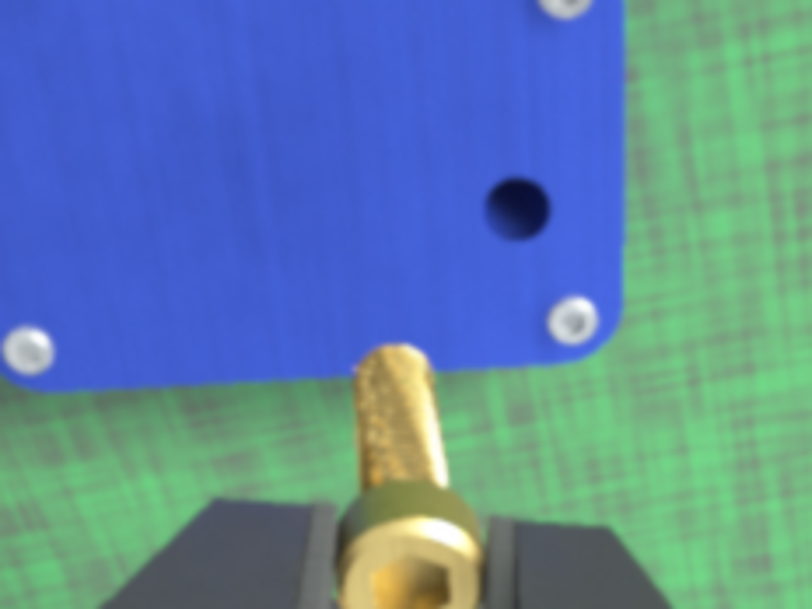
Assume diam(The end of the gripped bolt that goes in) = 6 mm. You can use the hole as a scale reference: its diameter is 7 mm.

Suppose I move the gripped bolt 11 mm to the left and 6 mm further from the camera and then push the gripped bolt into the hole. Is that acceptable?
No. That move goes the wrong way. Swing the gripped bolt's back end 4 deg to the left, pivoting on its leading end. Shift the gripped bolt 11 mm to the right and 6 mm further from the camera. Then guide it straight in.
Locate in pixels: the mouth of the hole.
[517, 209]
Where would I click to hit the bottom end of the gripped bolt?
[392, 378]
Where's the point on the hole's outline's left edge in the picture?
[482, 210]
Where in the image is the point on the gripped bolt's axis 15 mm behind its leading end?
[402, 487]
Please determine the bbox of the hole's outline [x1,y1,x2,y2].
[482, 176, 551, 242]
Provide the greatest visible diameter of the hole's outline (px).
69
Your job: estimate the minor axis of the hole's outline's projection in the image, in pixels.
65
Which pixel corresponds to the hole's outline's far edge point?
[517, 242]
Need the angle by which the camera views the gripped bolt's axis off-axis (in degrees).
29
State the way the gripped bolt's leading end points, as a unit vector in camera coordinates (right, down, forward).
[-0.09, -0.59, 0.80]
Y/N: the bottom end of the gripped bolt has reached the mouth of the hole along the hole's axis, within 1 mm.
no
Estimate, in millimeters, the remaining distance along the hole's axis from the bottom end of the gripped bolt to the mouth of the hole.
46 mm
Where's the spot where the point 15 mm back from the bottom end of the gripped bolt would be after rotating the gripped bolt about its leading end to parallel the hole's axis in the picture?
[386, 487]
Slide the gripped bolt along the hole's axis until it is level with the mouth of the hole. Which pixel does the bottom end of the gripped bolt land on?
[406, 151]
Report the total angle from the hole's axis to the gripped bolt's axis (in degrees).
4
